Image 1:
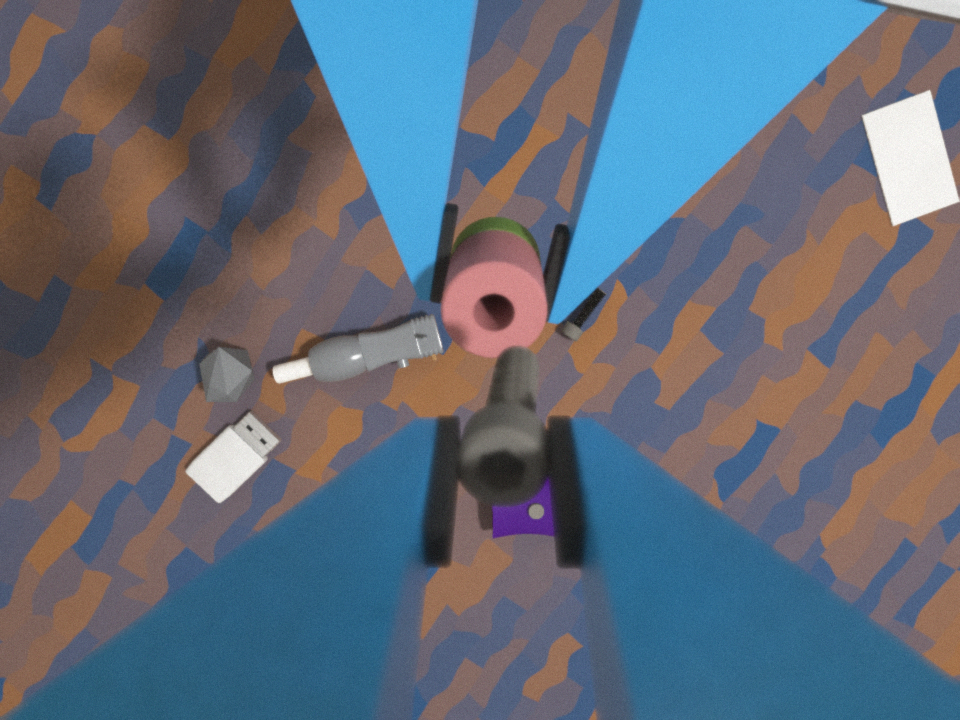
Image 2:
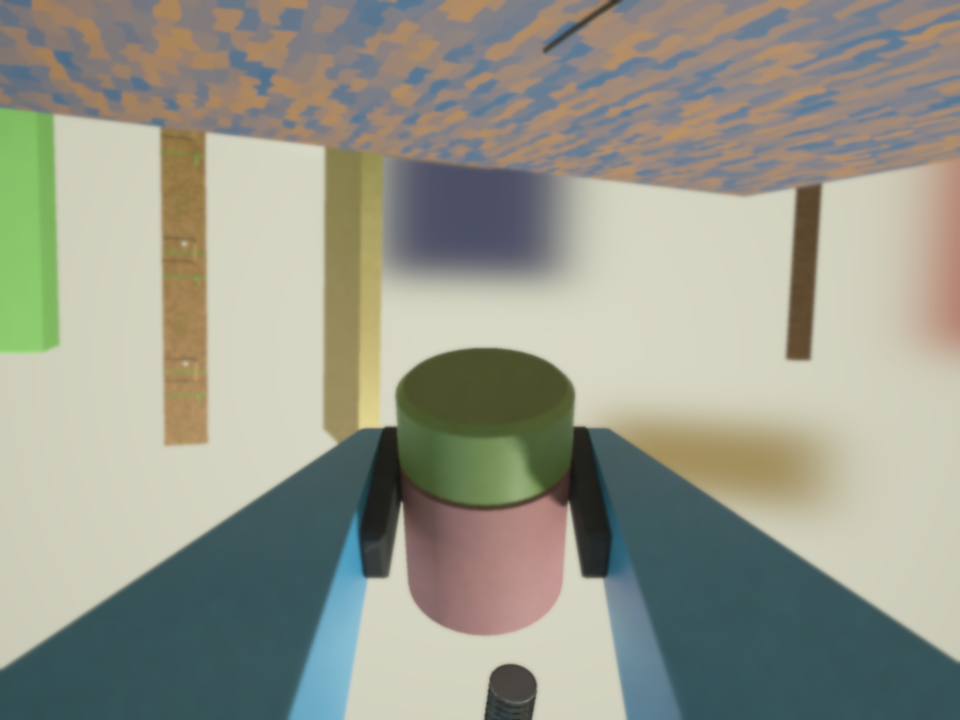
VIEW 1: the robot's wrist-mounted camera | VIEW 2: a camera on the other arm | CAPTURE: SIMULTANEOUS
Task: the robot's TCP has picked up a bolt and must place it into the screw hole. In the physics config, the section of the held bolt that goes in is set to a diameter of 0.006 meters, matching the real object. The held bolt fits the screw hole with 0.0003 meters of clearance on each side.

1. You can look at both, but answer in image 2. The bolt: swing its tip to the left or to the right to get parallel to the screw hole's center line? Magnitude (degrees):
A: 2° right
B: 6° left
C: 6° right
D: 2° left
B
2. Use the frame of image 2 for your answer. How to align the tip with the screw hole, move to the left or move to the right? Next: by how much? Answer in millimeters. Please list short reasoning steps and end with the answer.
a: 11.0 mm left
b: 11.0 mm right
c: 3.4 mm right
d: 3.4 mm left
Tip at x=513, y=681, screw hole at x=485, y=575
Gap along the axis ≈ 16.3 mm
Pushed straight in, it lands at x=516, y=578
Its miss has a component of 31.2 px to the right
Scale that way ≈ 9.17 px/mm
Offset = 31.2 / 9.17 = 3.4 mm
Answer: d
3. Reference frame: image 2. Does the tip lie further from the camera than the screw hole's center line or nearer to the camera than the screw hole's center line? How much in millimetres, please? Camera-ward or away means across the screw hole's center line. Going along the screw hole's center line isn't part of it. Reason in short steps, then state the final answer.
Image 2: tip at x=513, y=681, screw hole at x=485, y=575
Image 1: tip at x=517, y=364, screw hole at x=493, y=312
Let g be the gap along the axis, d the offset away from image 2's camera, and s the offset to the right in image 2
s ≈ 3.4 mm
In image 2 it looks 12.0 mm out along the axis: 0.72 g - 0.7 d + 0.02 s = 12.0
In image 1 it looks 7.0 mm out along the axis: 0.43 g + 0.9 d + 0.12 s = 7.0
Solving: g = 16.2 mm, d = -0.4 mm
Answer: 0.4 mm nearer
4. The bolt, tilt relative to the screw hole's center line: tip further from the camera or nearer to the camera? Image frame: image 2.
further
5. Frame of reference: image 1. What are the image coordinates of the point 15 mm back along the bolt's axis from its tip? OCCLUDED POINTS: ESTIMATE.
x=509, y=415
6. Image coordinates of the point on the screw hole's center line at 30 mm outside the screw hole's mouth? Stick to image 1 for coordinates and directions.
x=490, y=420
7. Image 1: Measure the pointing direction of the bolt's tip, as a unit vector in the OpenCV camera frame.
[0.11, -0.38, 0.92]
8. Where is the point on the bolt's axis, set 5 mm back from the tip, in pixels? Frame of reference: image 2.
x=508, y=712
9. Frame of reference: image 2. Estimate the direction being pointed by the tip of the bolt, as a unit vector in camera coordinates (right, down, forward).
[0.10, -0.93, -0.35]
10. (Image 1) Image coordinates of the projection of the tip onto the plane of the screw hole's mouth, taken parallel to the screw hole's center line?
x=515, y=313
